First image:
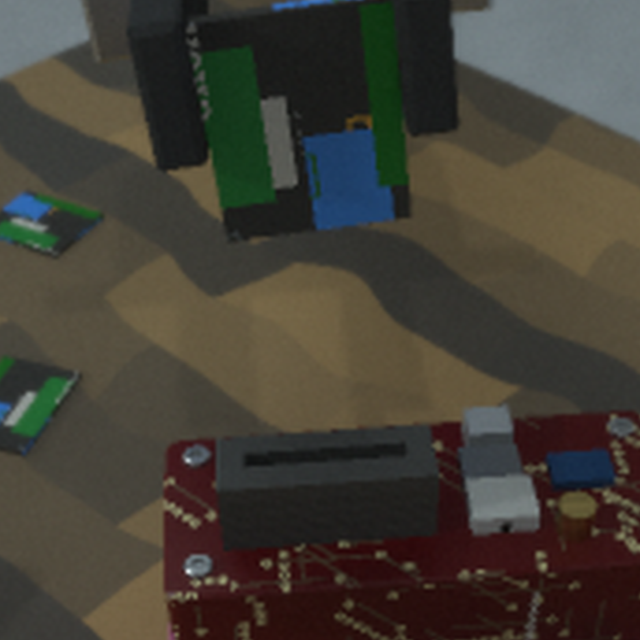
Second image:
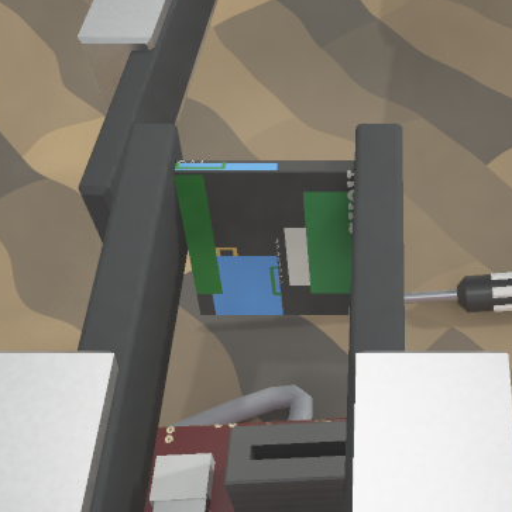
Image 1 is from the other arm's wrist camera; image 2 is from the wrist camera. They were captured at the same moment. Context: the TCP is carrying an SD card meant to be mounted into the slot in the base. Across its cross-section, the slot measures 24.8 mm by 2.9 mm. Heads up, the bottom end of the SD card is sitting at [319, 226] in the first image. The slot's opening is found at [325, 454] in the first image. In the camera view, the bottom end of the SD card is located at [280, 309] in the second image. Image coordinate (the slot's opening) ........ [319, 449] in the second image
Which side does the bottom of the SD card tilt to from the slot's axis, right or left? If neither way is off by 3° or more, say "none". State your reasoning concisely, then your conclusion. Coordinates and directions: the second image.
Bottom at [280, 309]
30 mm back along its center line: [265, 175]
If it were straight, that would be at [244, 177]
The difference has a component of 21.1 px right
At about 7.55 px/mm, that's 21.1 / 7.55 = 2.8 mm
Its rear end leans asin(2.8 / 30) = 5° that way, so its bottom points left
So: left
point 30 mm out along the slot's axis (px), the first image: [320, 297]
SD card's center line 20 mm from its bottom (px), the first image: [300, 93]
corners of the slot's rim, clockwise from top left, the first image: [243, 453], [406, 442], [408, 455], [243, 467]
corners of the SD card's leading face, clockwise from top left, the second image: [202, 304], [359, 304], [359, 315], [200, 315]
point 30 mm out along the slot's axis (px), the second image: [293, 353]
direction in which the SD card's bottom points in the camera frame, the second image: [0.00, 0.73, 0.68]
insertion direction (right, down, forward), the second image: [0.10, 0.72, 0.68]
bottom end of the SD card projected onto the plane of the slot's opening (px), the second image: [318, 449]
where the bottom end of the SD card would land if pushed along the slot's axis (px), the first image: [325, 454]
